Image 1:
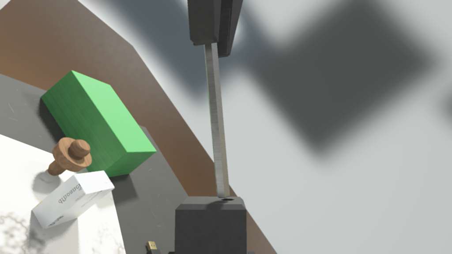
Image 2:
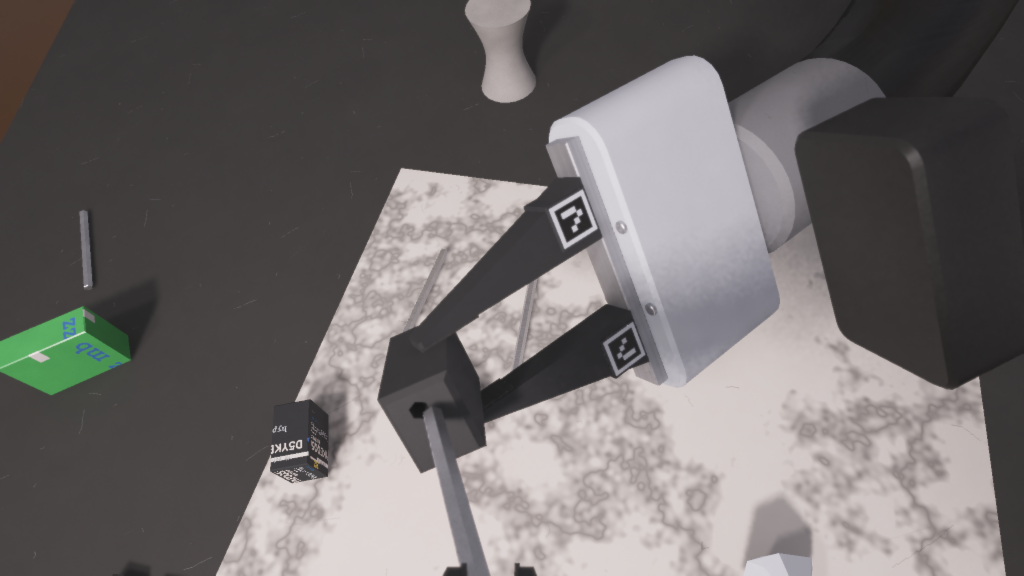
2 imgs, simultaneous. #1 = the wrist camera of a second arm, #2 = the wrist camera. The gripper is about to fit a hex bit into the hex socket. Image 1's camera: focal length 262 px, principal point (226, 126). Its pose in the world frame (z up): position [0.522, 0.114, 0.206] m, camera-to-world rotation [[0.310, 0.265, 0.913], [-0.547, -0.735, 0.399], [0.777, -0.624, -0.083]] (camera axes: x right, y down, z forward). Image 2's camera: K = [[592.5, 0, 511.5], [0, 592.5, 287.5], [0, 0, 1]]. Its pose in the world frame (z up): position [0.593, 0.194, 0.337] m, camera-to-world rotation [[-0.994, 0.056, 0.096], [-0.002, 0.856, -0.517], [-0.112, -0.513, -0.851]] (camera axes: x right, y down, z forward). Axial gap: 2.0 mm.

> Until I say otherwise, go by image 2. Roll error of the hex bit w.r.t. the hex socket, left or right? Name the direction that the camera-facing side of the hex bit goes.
right

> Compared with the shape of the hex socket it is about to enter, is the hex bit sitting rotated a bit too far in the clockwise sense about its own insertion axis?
Yes

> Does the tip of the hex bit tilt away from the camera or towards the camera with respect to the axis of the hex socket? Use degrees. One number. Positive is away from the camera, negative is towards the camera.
0

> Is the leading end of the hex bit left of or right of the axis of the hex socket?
right

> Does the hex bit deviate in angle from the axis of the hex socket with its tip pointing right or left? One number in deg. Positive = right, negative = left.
-9

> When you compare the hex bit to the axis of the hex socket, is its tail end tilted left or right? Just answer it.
right
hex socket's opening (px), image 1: (227, 199)
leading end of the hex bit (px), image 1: (223, 196)
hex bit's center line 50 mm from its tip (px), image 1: (213, 80)
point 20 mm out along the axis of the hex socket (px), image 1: (227, 154)
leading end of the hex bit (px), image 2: (432, 414)
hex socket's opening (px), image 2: (419, 410)
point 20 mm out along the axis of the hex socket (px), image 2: (416, 451)
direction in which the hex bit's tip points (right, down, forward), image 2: [-0.26, -0.35, 0.90]
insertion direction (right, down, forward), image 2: [-0.10, -0.34, 0.94]
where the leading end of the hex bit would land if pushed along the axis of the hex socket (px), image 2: (432, 410)
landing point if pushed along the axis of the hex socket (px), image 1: (223, 200)
